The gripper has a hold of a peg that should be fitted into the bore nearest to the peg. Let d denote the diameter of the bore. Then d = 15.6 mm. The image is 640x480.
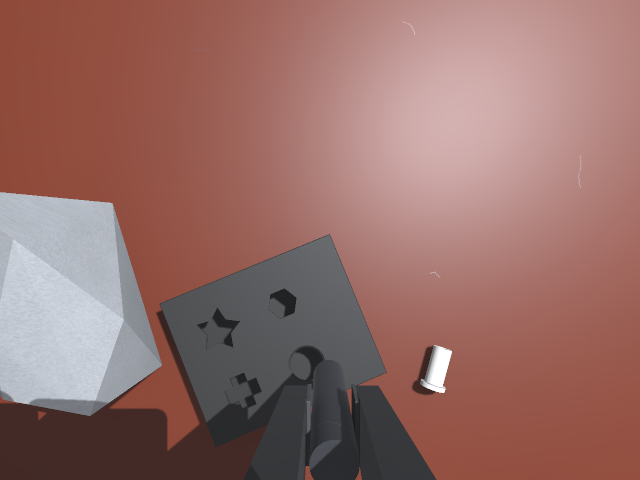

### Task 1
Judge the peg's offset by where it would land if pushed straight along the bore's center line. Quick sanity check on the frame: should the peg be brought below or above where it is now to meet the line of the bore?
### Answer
Below

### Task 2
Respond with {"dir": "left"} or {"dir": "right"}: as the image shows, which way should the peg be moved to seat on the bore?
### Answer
{"dir": "left"}

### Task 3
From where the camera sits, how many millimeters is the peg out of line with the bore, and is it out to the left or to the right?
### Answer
8 mm, to the right

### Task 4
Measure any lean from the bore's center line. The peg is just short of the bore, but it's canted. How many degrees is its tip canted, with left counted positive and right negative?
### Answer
-3°

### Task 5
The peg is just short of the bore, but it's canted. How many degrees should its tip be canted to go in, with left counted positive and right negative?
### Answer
+3°

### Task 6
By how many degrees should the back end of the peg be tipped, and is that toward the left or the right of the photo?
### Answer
3°, toward the right.

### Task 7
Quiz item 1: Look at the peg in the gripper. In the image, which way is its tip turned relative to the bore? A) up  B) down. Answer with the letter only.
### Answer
A

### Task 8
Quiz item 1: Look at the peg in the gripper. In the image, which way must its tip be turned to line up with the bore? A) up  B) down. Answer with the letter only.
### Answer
B

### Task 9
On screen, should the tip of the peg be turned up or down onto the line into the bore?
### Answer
down
